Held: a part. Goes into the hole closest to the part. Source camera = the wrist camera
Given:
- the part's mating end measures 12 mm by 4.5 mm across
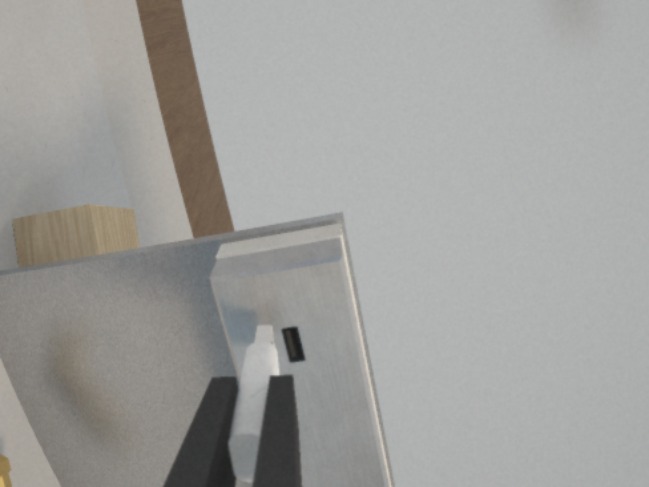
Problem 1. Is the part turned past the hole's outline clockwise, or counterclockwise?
clockwise
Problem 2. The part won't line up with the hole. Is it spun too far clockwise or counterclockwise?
It's spun 7° too far clockwise.
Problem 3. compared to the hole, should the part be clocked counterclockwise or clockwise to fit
counterclockwise
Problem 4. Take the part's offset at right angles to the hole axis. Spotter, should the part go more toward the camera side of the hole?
No
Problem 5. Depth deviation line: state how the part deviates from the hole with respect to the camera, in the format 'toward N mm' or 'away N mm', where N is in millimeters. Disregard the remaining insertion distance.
toward 4.1 mm
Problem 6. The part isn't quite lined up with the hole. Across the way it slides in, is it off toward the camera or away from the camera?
toward
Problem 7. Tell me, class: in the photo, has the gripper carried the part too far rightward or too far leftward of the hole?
It has carried it too far leftward.
